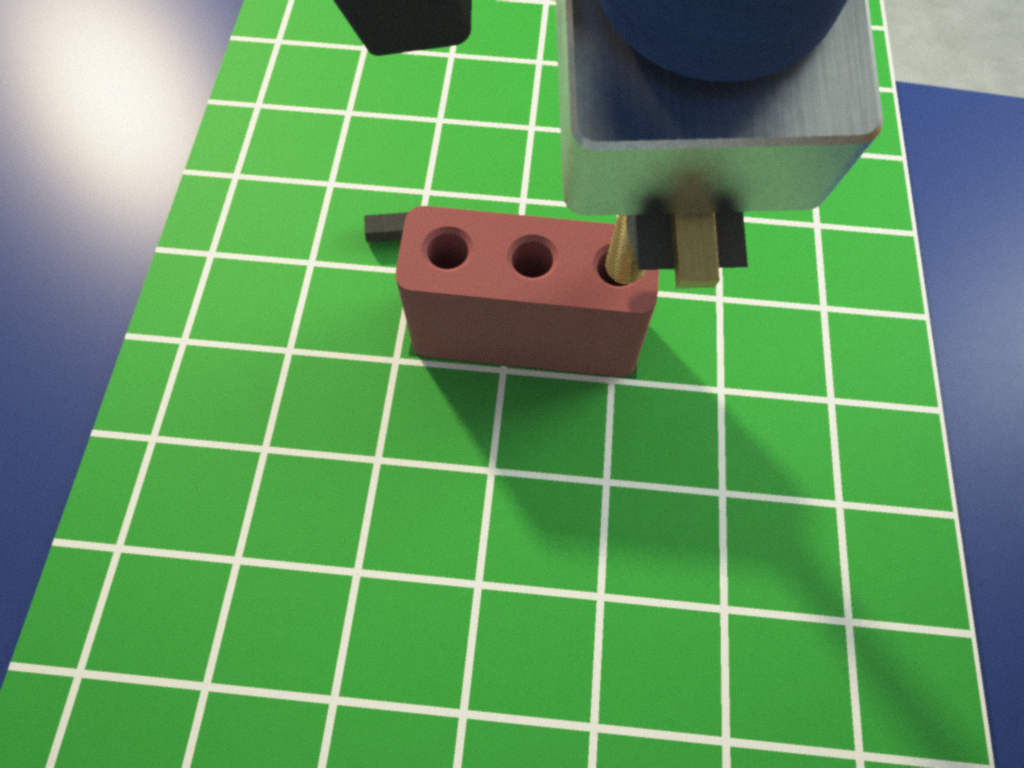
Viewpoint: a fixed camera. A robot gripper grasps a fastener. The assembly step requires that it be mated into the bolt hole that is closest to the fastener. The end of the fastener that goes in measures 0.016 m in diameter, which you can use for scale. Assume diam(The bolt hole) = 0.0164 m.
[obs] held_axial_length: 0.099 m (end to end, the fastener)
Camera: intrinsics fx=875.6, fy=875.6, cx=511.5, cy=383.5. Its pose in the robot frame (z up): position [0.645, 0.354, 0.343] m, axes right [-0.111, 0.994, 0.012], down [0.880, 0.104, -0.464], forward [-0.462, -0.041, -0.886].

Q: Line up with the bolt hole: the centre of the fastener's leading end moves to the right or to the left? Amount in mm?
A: 3 mm left

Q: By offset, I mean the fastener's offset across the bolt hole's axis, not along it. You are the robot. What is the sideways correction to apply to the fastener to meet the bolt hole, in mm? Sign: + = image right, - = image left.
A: -3 mm

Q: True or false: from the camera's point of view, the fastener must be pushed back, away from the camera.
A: True

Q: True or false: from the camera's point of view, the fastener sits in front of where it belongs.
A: True

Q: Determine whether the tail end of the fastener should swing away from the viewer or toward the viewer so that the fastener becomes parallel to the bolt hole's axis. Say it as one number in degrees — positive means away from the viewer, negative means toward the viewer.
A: +10

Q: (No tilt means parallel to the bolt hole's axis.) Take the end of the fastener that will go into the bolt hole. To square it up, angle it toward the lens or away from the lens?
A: Toward the lens

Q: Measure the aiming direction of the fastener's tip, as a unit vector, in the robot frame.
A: [-0.27, -0.01, -0.96]

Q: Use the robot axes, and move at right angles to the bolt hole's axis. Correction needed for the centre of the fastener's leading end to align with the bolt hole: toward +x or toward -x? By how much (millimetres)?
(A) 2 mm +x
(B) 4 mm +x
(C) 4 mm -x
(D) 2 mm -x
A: C

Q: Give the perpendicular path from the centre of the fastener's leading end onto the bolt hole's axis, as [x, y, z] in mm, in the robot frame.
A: [-4.0, -2.2, 0.4]

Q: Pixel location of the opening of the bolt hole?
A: (618, 265)

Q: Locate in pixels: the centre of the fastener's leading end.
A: (625, 265)

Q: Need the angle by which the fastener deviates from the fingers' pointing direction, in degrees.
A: 0

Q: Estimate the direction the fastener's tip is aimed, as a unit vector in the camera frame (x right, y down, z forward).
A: [0.01, 0.21, 0.98]

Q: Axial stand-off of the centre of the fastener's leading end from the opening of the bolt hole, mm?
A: 8 mm

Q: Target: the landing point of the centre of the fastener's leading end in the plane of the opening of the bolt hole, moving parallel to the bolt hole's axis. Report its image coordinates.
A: (623, 275)
